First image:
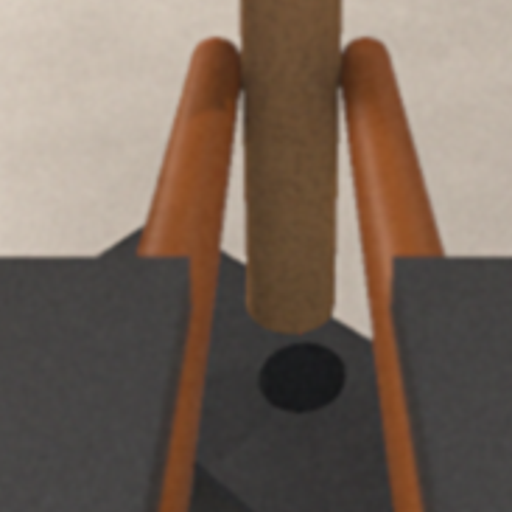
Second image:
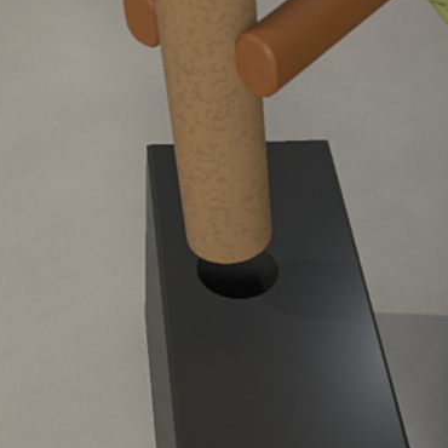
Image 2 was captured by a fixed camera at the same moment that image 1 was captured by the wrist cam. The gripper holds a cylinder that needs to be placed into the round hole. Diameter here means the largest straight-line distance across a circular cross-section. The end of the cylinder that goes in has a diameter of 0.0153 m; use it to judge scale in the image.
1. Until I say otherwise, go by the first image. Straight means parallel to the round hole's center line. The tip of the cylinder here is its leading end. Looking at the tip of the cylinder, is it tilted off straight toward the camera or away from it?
Toward

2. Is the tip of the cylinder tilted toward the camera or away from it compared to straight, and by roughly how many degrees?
Toward the camera, 4°

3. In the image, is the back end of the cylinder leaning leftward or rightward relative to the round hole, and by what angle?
Rightward, 6°

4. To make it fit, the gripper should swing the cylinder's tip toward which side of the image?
Right

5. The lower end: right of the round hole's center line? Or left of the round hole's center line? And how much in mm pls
0.4 mm left

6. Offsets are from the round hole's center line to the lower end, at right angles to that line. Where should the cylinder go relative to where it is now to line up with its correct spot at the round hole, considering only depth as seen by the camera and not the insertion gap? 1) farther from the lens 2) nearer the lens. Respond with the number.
2

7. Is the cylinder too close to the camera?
No.
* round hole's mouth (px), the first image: (302, 376)
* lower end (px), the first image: (290, 306)
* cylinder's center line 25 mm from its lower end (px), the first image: (290, 181)
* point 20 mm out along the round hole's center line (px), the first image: (291, 290)
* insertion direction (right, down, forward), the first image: [0.10, 0.88, 0.47]
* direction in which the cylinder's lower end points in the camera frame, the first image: [0.00, 0.92, 0.40]
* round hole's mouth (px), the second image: (237, 269)
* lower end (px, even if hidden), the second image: (229, 236)
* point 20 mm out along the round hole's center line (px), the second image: (244, 190)
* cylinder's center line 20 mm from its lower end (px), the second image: (220, 150)
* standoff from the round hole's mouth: 12.2 mm
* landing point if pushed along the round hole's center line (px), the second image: (226, 283)
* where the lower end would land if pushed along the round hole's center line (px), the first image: (297, 357)
